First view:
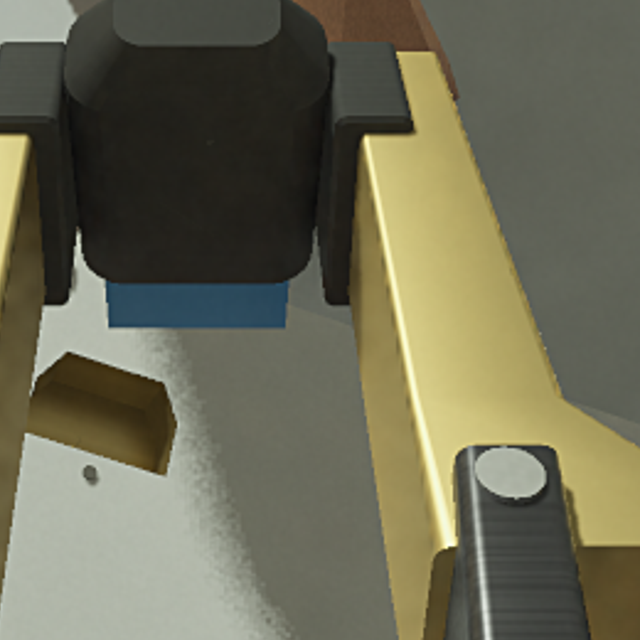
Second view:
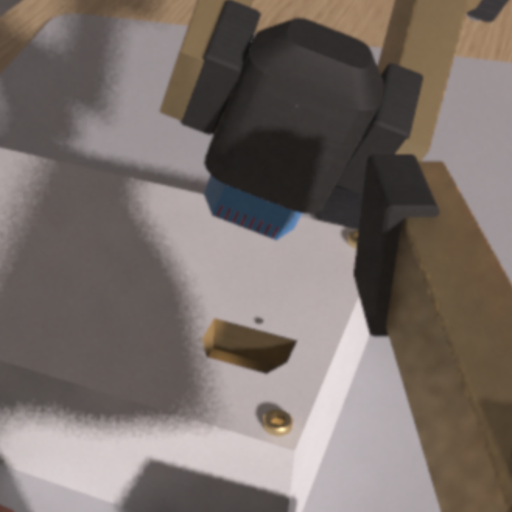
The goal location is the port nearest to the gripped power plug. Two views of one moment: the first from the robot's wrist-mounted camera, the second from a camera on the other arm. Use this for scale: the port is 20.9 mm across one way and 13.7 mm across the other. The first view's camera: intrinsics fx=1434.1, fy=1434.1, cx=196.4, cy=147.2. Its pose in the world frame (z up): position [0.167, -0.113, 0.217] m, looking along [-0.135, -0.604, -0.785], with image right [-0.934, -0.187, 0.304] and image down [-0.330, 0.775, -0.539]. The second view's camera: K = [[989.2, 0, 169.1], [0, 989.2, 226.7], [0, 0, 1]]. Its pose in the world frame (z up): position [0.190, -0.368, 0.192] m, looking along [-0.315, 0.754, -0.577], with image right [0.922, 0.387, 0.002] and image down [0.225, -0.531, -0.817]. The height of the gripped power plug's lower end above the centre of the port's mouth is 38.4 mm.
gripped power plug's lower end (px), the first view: (196,284)
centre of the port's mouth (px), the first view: (105,409)
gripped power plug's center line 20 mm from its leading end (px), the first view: (196,173)
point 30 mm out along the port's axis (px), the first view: (167,312)
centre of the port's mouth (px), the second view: (246,346)
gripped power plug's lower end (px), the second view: (249,208)
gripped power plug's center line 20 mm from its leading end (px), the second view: (283,139)
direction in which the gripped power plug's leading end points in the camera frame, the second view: [-0.27, 0.67, 0.69]
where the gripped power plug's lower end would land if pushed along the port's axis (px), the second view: (241,345)
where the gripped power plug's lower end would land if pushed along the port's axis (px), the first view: (112,412)
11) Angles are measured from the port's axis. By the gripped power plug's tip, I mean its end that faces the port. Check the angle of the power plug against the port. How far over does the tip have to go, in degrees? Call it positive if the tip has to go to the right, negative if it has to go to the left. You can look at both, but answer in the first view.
-17.6°
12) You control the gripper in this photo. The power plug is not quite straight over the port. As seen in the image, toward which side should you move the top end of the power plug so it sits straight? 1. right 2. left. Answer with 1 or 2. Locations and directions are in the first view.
1
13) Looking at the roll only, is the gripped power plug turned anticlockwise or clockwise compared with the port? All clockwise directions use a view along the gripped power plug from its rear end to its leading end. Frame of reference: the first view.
anticlockwise
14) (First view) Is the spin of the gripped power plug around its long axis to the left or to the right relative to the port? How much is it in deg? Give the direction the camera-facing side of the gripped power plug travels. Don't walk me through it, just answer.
10.2° right
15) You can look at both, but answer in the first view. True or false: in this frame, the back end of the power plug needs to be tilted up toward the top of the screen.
False
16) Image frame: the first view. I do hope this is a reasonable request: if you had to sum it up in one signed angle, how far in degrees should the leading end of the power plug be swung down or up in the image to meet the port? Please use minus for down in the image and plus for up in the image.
+7.1°
